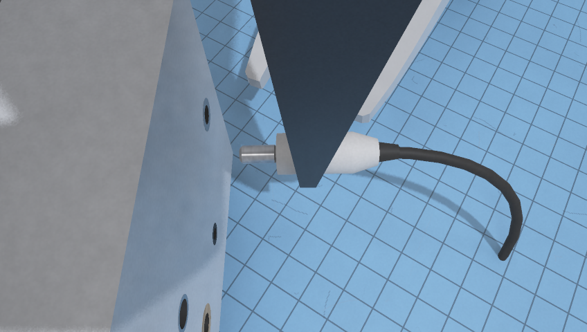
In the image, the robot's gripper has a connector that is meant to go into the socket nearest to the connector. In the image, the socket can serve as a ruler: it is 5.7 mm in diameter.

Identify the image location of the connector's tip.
(240, 154)

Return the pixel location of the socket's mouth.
(206, 114)

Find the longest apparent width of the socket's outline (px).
20

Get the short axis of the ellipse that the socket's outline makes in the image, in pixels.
4

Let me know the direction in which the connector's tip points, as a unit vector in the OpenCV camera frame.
[-1.00, 0.02, 0.04]

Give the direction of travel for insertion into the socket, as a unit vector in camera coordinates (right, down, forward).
[-1.00, 0.00, 0.00]

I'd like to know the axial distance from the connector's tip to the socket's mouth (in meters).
0.010

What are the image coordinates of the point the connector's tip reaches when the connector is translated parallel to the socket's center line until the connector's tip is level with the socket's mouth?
(206, 154)

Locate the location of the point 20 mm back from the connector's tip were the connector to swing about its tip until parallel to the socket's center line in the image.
(308, 154)

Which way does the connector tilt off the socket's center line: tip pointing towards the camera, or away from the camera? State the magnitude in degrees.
2 degrees away

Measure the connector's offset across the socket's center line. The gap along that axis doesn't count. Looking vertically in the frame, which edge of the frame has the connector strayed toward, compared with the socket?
The bottom edge

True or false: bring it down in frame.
False
